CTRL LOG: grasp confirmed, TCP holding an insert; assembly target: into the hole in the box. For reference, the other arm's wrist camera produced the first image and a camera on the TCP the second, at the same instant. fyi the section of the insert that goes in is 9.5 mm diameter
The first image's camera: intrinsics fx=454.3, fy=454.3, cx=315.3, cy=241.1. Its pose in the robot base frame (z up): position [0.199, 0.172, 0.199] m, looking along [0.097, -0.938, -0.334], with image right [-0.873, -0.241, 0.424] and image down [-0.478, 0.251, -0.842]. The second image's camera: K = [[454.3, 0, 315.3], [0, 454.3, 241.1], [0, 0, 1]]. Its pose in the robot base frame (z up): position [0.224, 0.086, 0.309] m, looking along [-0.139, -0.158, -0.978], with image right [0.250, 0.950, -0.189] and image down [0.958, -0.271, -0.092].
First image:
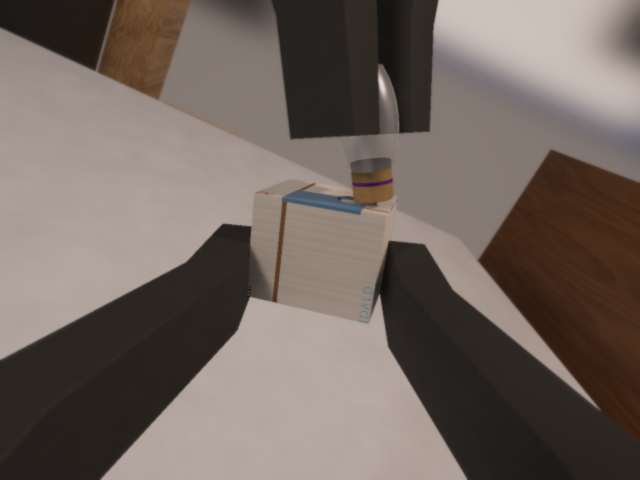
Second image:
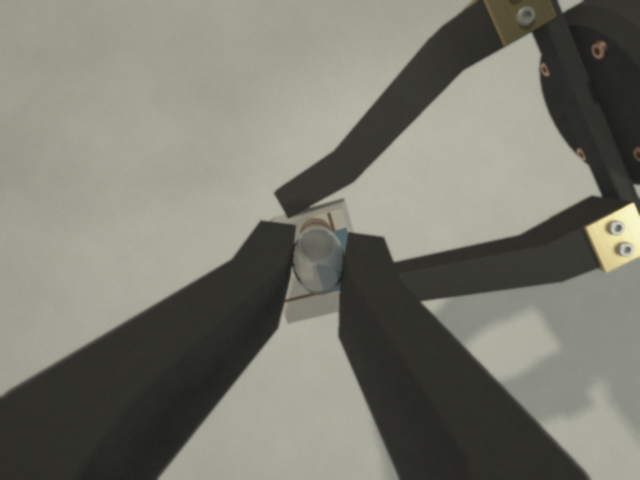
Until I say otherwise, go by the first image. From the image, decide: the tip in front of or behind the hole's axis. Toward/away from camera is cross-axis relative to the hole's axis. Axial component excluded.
In front
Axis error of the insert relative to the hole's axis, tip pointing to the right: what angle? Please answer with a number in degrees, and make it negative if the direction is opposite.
13
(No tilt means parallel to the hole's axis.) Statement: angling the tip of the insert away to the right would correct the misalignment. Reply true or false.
false
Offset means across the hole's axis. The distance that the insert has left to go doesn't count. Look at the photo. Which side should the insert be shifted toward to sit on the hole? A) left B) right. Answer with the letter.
A
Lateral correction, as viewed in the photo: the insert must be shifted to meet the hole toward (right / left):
Left
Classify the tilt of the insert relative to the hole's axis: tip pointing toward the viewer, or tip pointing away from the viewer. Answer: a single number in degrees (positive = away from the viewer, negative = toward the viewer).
2
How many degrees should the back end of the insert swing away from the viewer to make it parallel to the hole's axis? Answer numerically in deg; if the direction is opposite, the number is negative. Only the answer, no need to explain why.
2
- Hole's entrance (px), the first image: (357, 200)
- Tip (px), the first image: (373, 198)
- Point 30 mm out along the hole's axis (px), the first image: (376, 70)
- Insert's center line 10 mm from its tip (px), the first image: (370, 156)
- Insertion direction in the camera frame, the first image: [-0.12, 0.95, 0.28]
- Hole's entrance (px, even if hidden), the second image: (313, 246)
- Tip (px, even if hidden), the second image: (315, 232)
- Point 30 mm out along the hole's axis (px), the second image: (300, 275)
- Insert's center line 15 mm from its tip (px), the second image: (317, 254)
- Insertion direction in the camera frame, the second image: [0.10, -0.22, 0.97]
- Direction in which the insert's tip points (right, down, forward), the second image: [-0.04, -0.41, 0.91]
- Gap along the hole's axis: 1.5 mm
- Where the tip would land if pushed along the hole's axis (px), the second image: (316, 231)
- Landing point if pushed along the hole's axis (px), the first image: (372, 204)
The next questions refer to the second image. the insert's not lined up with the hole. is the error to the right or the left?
to the right
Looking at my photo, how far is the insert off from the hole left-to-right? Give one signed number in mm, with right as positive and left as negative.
+0.9 mm
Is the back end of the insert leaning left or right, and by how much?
Right, 8°
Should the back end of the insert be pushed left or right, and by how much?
Left, 8°
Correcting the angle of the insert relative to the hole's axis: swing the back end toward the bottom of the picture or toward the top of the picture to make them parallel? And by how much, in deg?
11 degrees up
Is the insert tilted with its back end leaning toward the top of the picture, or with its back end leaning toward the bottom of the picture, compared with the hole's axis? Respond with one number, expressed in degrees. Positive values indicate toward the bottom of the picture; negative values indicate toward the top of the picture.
11
